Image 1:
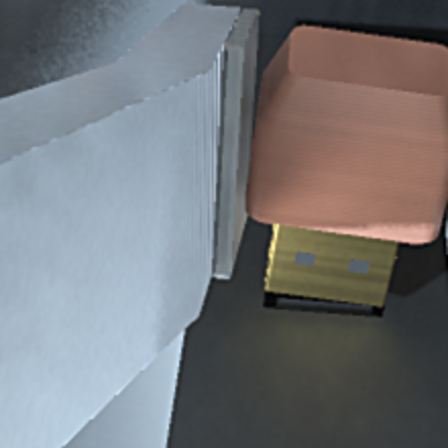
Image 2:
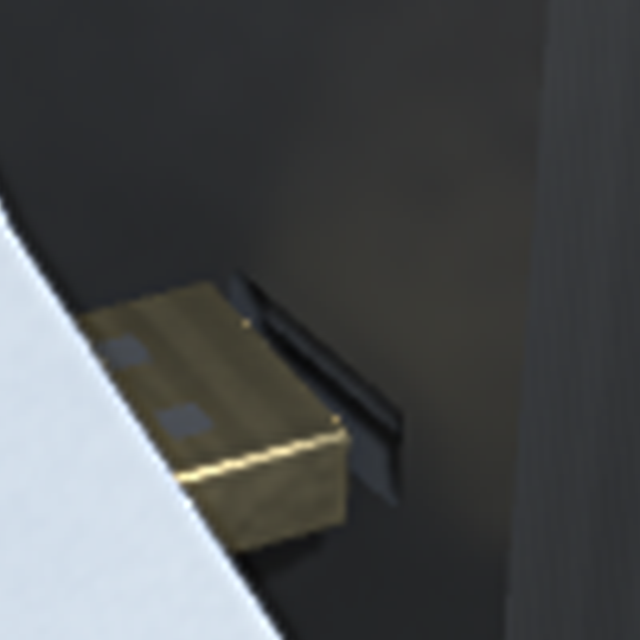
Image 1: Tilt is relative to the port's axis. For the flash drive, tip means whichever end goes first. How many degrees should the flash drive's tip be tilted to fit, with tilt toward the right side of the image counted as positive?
5°

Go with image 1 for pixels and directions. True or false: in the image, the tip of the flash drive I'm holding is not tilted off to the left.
False

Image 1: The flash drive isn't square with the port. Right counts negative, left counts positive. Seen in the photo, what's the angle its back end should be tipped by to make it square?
5°
